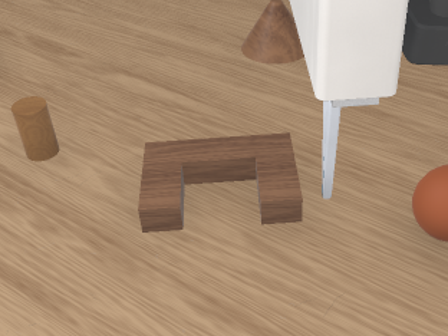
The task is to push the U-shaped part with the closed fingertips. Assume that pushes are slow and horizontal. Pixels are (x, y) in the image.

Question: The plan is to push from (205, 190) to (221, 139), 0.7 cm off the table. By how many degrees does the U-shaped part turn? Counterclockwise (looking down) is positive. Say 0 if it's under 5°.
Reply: -24
